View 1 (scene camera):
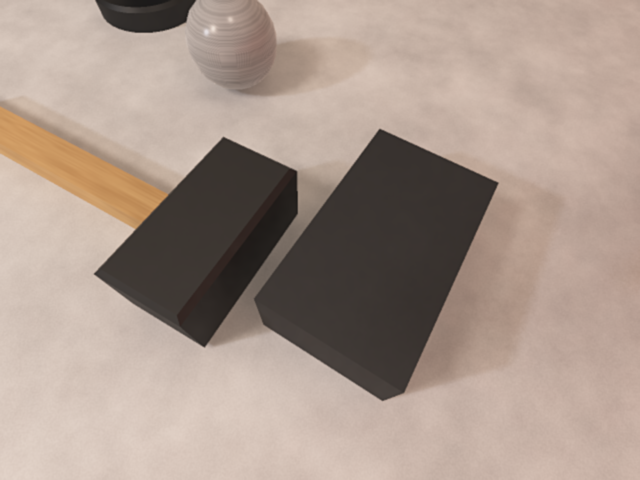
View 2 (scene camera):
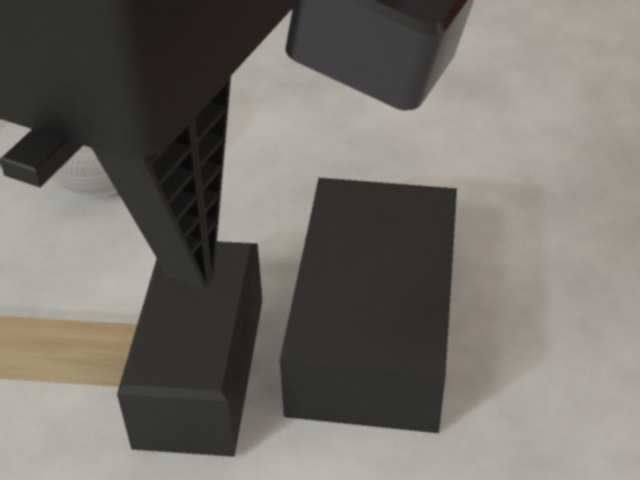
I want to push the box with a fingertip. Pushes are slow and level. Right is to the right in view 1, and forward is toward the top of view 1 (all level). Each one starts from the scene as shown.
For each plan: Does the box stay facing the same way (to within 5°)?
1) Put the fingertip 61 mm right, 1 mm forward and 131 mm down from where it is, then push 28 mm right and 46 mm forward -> Yes.
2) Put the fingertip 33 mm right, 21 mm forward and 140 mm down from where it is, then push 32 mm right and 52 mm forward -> No.
